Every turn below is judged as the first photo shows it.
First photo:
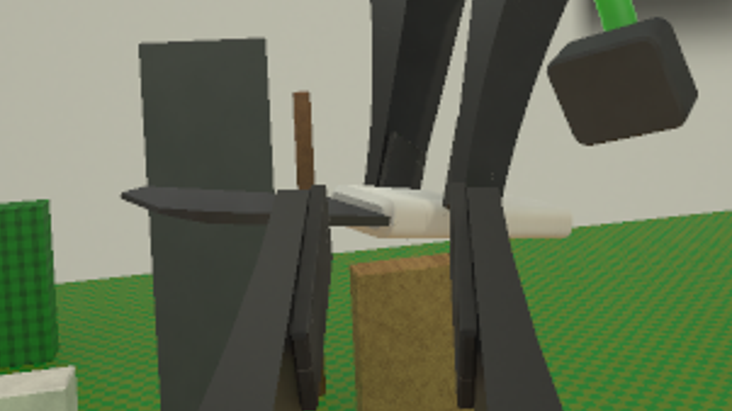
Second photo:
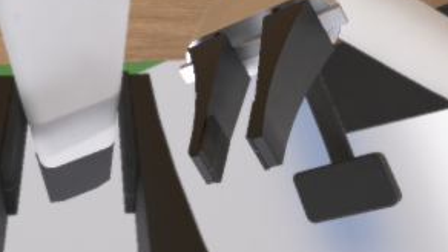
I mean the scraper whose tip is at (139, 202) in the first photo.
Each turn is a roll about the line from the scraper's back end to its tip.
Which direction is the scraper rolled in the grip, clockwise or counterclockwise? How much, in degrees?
20° clockwise
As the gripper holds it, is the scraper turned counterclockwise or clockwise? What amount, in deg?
20° clockwise
